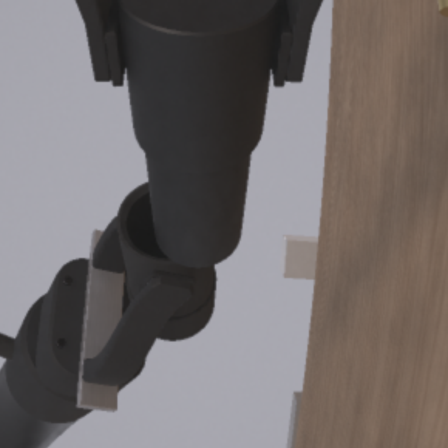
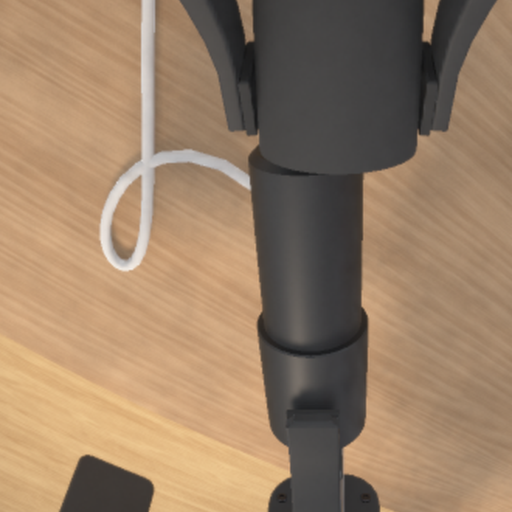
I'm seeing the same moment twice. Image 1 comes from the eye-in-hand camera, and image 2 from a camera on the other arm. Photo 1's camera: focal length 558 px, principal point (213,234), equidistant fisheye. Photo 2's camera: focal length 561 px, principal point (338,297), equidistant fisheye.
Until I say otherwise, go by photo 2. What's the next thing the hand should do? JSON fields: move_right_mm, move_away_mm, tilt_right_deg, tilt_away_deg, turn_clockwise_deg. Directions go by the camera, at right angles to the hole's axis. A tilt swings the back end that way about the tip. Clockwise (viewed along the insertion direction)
{"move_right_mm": 7.9, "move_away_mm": -11.3, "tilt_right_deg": -1, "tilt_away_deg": 1, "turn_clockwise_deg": 0}

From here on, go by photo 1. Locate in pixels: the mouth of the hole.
(167,218)

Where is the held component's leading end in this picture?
(198,232)

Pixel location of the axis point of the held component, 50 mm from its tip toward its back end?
(198,134)

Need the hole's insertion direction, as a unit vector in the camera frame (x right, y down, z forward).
[-0.03, 0.51, 0.86]

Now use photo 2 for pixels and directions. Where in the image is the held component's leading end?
(305,146)

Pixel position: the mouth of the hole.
(338,144)

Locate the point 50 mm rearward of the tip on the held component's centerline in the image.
(312,307)

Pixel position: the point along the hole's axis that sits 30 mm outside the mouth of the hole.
(338,254)

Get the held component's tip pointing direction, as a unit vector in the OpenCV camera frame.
[-0.01, -0.82, -0.57]

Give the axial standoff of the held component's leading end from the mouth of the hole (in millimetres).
4.6 mm

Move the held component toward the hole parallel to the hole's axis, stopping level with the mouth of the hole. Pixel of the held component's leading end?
(305,129)

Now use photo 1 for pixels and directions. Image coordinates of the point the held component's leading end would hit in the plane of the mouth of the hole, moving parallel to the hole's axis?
(198,239)
